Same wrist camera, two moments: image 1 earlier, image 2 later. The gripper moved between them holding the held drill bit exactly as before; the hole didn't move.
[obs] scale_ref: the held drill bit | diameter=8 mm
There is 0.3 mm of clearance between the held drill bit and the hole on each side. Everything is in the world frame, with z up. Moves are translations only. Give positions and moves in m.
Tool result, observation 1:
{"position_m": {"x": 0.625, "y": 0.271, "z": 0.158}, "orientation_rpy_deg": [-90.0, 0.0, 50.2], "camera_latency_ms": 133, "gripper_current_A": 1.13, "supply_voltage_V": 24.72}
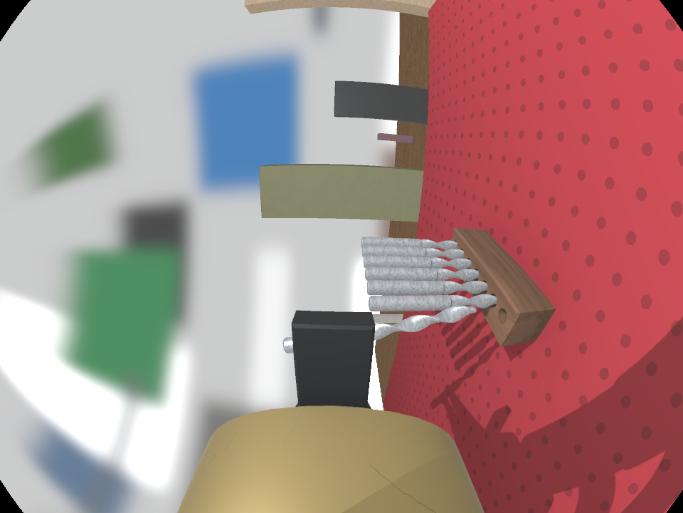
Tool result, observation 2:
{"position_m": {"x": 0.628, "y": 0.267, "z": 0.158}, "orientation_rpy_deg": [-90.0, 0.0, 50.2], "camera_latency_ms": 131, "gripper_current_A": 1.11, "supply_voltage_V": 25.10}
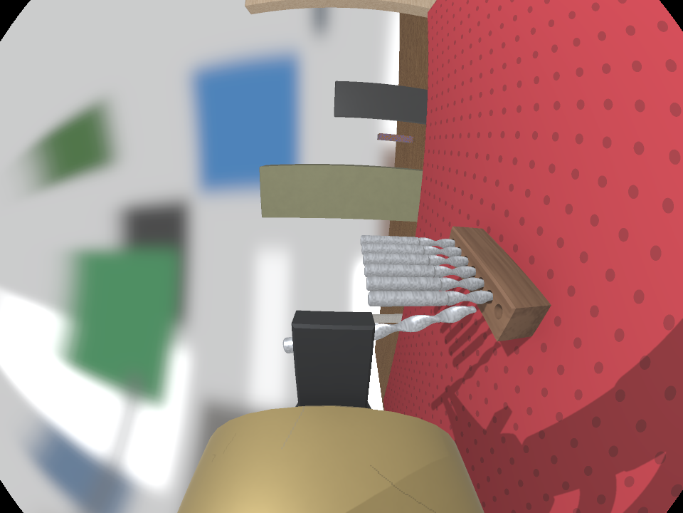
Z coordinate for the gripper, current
0.158

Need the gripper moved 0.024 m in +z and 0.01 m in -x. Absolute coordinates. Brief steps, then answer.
Now at {"x": 0.628, "y": 0.267, "z": 0.158}
Move by {"x": -0.010, "y": 0.000, "z": 0.024}
x: 0.628 - 0.010 = 0.618
y: 0.267 + 0.000 = 0.267
z: 0.158 + 0.024 = 0.182
So: {"x": 0.618, "y": 0.267, "z": 0.182}

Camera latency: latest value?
131 ms

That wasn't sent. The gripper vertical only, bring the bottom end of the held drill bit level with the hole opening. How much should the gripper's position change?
{"x": 0.000, "y": 0.000, "z": -0.020}
